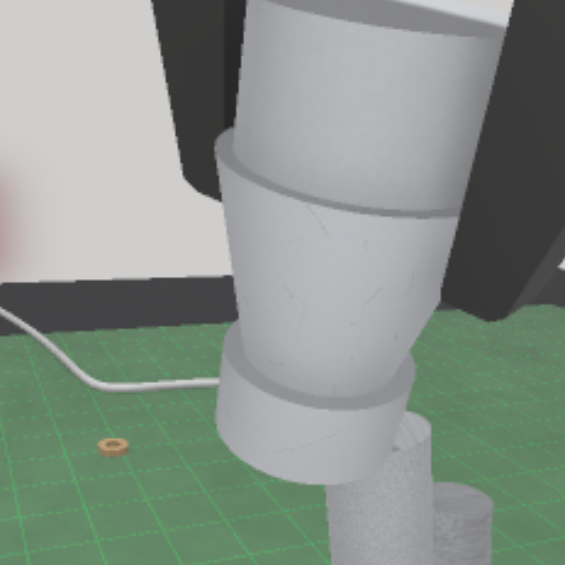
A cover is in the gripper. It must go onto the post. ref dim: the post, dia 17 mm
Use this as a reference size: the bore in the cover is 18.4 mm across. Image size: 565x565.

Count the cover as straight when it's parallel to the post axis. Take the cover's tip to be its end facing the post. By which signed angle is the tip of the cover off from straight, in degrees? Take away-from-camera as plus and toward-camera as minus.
+13.3°

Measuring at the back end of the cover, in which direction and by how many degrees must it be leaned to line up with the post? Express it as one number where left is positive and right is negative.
+14.3°

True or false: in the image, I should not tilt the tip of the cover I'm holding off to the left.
True

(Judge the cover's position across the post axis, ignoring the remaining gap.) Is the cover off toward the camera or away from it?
toward

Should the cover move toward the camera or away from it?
away

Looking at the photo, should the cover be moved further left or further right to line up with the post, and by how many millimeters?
Further right, 10.5 mm

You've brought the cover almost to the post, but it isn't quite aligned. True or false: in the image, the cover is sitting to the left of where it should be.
True

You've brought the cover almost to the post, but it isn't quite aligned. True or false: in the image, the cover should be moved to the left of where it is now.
False
